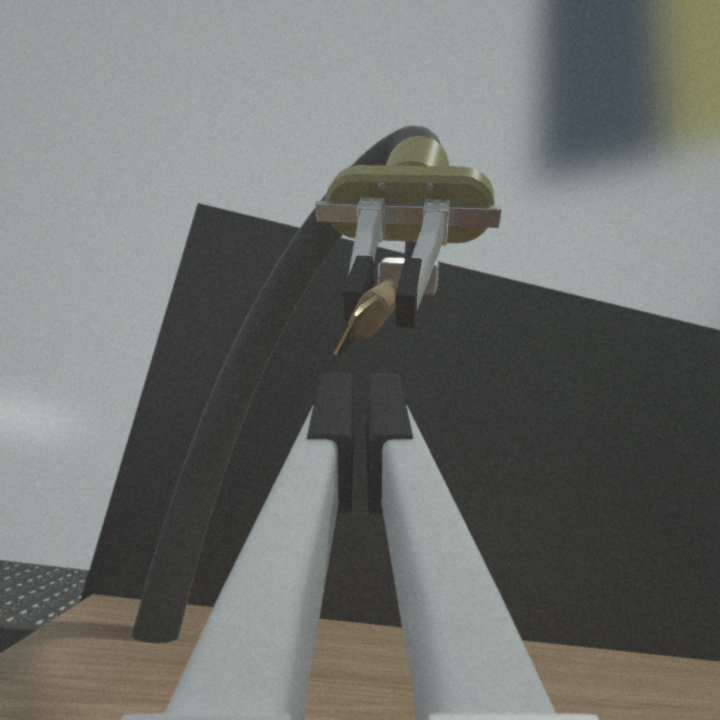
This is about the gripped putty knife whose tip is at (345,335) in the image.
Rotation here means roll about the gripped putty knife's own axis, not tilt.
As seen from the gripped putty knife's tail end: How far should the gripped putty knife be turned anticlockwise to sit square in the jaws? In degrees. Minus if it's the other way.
-26
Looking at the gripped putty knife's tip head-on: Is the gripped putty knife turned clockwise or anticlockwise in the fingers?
clockwise
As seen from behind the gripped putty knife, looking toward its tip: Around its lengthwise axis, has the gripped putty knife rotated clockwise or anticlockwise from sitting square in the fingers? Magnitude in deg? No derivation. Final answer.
26° anticlockwise
